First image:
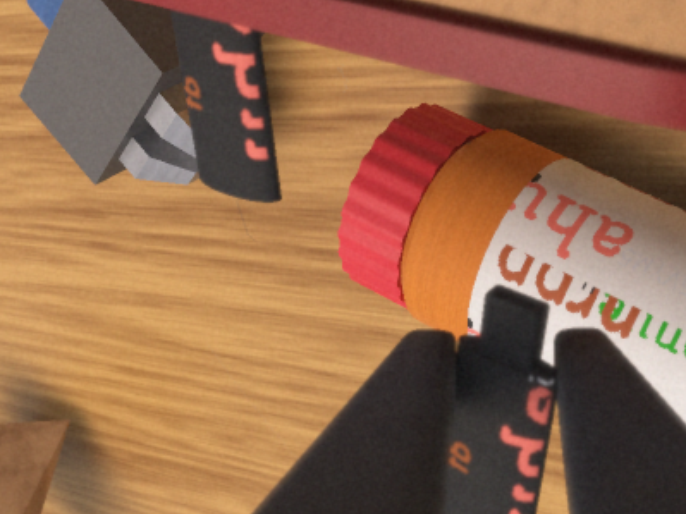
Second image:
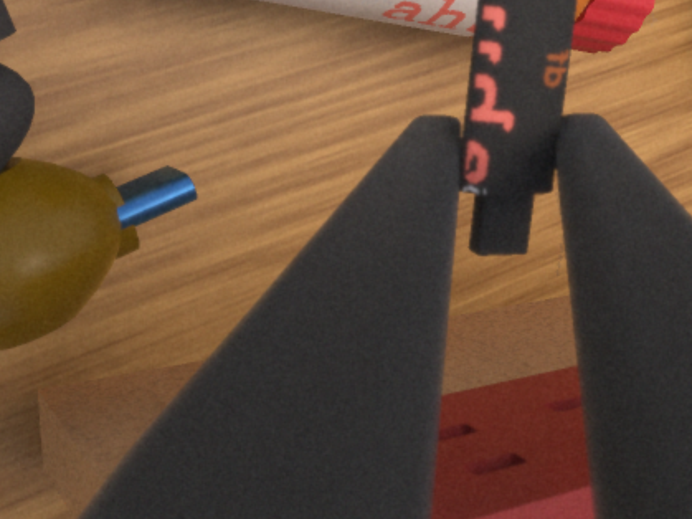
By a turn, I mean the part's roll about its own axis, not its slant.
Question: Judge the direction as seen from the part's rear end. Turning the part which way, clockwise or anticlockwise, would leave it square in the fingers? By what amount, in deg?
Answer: 29.8° clockwise
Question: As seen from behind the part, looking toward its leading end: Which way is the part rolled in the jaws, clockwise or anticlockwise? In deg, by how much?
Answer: 29.8° anticlockwise
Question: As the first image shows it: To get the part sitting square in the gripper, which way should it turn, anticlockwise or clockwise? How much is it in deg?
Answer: 29.8° anticlockwise
